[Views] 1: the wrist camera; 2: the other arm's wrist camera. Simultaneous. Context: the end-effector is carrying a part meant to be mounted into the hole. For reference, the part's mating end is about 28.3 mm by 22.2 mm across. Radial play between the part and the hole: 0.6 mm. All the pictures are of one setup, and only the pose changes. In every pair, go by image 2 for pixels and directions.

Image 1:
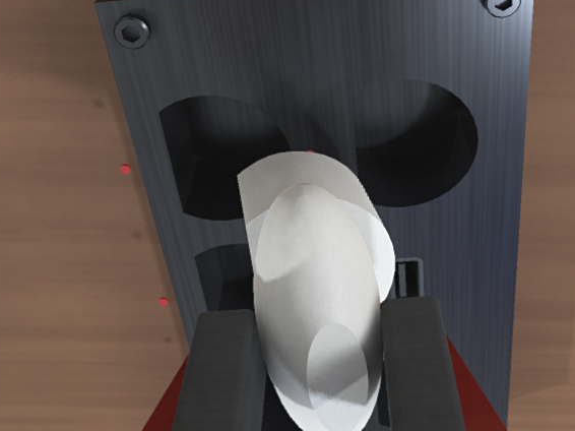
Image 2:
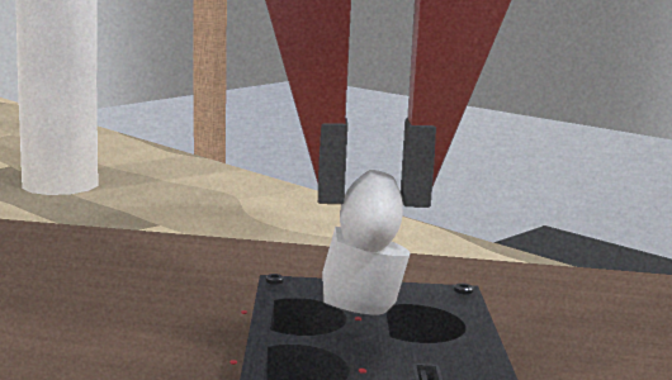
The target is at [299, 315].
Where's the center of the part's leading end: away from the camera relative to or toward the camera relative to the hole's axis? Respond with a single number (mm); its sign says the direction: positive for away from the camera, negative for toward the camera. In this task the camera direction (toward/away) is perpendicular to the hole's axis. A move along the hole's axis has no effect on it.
-6

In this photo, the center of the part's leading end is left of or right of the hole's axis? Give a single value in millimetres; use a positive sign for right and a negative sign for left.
+14

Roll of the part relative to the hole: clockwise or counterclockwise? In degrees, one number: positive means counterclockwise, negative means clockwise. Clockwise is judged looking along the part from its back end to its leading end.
0

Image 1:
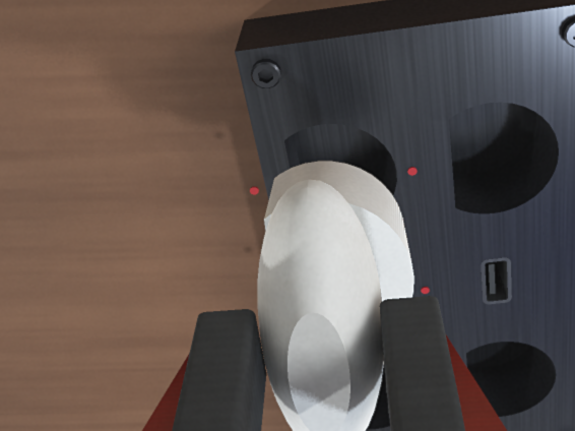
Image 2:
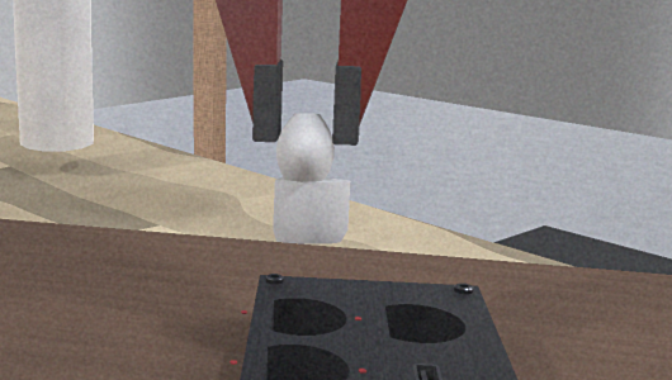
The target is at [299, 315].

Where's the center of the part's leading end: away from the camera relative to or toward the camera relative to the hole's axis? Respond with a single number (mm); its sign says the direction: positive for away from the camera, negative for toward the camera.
+7

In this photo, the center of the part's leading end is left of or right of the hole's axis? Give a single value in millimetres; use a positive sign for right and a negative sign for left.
0

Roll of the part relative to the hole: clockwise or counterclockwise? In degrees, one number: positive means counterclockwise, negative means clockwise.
-3

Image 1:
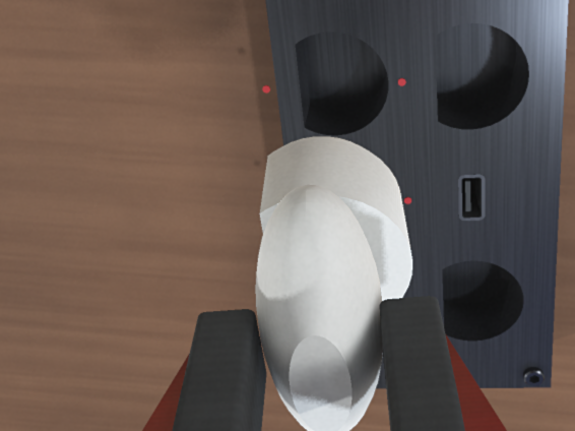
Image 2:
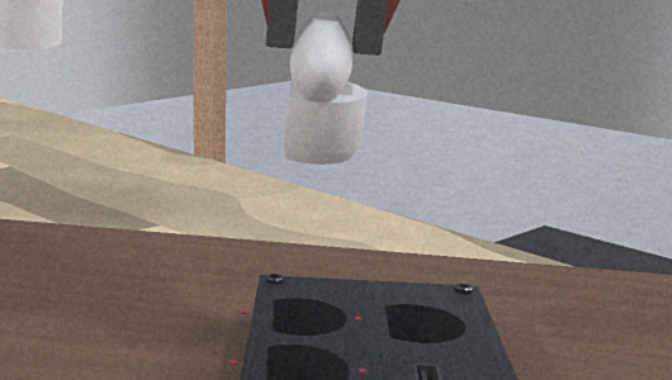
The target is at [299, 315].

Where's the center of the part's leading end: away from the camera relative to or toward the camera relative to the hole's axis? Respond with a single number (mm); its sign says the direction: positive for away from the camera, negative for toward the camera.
+1

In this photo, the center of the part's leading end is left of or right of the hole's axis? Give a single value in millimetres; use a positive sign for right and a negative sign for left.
+2

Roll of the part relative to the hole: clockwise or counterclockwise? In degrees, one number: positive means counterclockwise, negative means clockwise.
0
